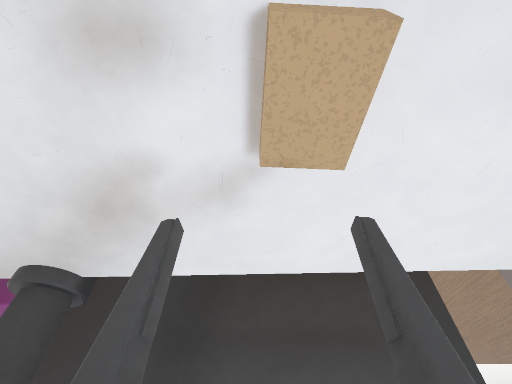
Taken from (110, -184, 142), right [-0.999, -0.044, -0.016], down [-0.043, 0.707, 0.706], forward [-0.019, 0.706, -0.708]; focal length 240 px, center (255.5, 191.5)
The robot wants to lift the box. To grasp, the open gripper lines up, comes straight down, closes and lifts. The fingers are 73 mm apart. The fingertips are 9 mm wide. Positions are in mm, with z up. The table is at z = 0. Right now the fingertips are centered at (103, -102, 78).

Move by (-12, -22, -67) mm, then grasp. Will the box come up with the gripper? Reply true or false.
false
